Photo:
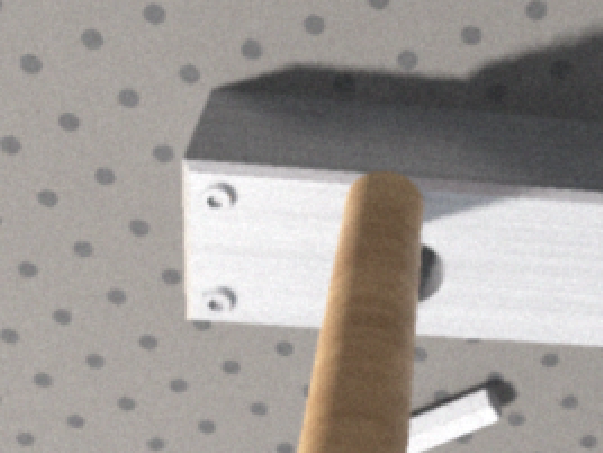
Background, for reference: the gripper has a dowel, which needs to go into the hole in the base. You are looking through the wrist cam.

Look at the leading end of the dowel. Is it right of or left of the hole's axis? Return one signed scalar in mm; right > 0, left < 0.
-4.4
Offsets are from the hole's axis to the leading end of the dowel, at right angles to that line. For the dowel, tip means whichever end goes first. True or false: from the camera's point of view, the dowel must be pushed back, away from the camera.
True
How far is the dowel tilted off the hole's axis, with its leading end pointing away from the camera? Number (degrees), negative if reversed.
1
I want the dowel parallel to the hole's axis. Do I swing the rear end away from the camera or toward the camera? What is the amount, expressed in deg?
1° away
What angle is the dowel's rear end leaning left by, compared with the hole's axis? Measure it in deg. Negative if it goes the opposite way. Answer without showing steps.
1
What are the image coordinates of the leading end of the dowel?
(384, 205)
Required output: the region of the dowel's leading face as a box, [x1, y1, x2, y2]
[344, 170, 423, 239]
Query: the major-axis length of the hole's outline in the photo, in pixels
77
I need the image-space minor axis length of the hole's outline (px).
63
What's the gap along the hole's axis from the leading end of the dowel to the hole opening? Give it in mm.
2.4 mm
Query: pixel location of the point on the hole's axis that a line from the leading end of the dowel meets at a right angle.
(406, 284)
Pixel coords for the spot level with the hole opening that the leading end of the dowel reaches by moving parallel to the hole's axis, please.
(385, 198)
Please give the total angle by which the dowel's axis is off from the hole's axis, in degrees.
2
